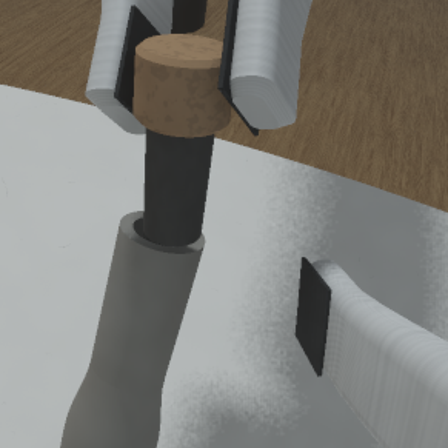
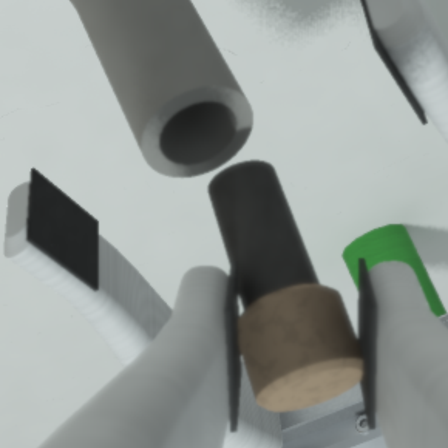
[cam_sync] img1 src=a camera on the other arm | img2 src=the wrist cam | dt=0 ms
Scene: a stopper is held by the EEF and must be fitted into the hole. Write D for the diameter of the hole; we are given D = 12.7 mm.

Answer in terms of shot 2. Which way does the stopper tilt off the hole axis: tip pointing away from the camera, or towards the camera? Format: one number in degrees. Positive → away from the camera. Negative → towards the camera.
-8

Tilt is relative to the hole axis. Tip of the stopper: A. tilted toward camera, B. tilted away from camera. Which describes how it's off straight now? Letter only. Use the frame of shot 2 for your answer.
A

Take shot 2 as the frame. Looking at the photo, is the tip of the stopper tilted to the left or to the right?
To the right.

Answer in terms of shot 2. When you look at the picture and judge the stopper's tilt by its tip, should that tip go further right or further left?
The tip should go further left.

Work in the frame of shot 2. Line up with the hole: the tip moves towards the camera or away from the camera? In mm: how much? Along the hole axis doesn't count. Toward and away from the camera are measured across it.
towards, 8.7 mm

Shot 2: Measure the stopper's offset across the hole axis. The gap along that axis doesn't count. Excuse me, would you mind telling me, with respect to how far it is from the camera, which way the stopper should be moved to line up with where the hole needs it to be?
Nearer the camera

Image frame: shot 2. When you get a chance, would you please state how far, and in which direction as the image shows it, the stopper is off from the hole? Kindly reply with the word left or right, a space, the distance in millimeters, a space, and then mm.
right 2.6 mm
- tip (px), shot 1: [172, 230]
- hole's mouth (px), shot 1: [162, 231]
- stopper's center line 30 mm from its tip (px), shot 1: [184, 82]
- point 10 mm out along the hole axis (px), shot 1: [173, 187]
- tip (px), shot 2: [241, 181]
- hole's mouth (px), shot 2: [198, 134]
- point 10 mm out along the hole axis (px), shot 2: [221, 179]
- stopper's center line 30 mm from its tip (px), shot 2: [300, 350]
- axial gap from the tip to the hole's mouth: 5.1 mm
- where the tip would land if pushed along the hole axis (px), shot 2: [230, 159]
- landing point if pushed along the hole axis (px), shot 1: [166, 252]
